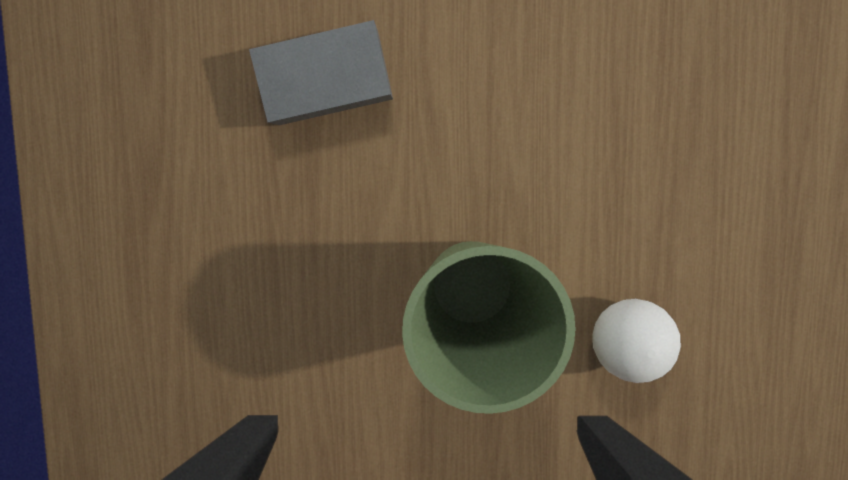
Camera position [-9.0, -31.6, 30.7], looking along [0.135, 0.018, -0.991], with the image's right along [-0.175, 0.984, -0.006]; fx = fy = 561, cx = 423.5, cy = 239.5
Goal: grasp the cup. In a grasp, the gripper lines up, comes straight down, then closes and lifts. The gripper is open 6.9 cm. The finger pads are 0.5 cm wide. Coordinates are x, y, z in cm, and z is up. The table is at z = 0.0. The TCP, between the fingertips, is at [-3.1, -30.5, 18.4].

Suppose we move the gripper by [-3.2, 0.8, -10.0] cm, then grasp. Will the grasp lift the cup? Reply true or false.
false

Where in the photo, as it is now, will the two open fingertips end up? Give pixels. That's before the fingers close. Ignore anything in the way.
[373, 238] and [546, 238]

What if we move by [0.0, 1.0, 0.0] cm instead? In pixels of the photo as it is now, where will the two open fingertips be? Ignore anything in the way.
[322, 430] and [621, 430]

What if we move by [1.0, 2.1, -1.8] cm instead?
[370, 440] and [630, 441]

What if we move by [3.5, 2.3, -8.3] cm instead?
[380, 419] and [558, 420]

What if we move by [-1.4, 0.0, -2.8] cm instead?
[312, 328] and [560, 328]

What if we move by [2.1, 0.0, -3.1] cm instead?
[295, 441] and [533, 442]

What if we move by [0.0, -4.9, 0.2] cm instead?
[62, 390] and [366, 391]
